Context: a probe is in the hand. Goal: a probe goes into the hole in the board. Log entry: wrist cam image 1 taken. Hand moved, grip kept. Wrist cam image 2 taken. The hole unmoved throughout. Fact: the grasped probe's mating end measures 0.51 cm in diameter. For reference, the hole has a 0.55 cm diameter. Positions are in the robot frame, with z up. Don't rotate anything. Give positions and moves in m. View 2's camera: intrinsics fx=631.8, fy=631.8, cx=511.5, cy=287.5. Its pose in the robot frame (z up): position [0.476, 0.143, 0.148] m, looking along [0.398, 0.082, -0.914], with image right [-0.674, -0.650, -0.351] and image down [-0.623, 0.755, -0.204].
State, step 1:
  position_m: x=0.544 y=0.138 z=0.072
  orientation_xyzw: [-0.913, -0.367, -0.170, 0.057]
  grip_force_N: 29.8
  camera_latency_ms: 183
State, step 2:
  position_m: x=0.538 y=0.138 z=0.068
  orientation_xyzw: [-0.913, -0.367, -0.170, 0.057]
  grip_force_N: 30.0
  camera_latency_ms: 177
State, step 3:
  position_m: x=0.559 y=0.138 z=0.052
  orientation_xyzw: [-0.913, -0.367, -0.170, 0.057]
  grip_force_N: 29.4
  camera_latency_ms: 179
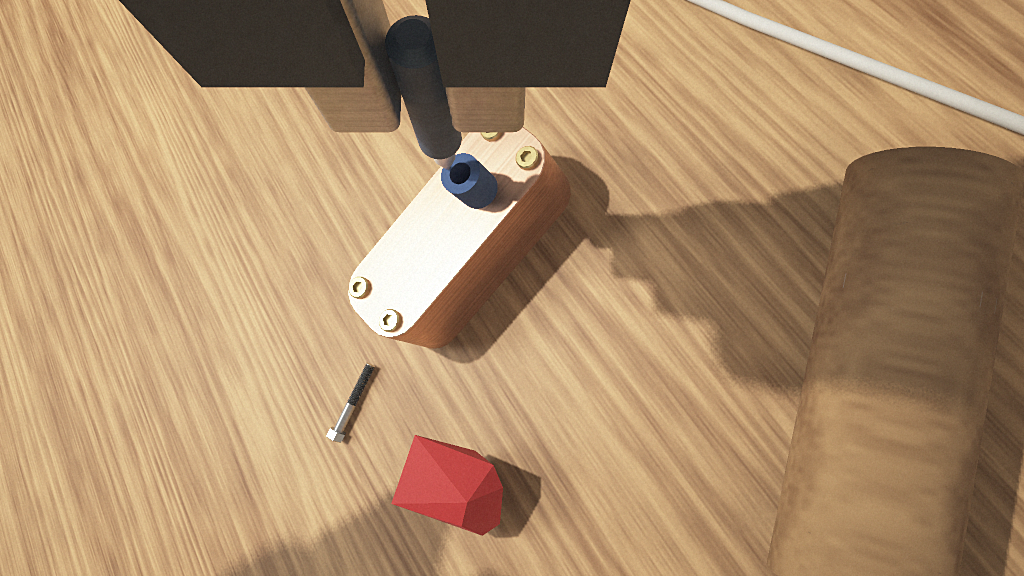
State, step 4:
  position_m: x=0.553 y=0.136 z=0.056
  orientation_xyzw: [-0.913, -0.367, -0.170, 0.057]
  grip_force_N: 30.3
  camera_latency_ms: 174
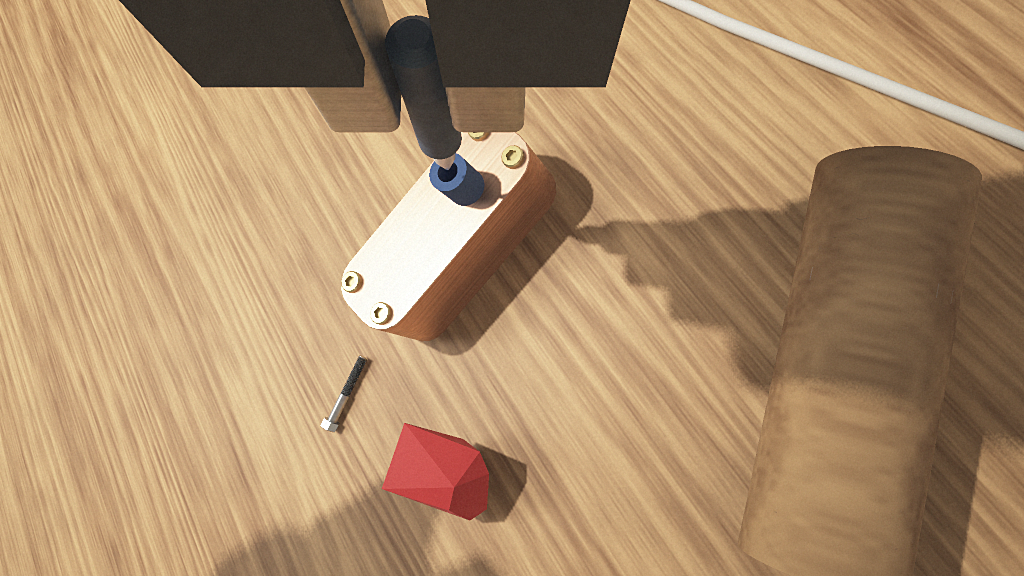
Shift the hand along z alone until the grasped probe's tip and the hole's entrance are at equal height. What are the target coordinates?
x=0.553 y=0.136 z=0.052

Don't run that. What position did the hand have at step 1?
x=0.544 y=0.138 z=0.072

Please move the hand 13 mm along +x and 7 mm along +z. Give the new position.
x=0.566 y=0.136 z=0.063
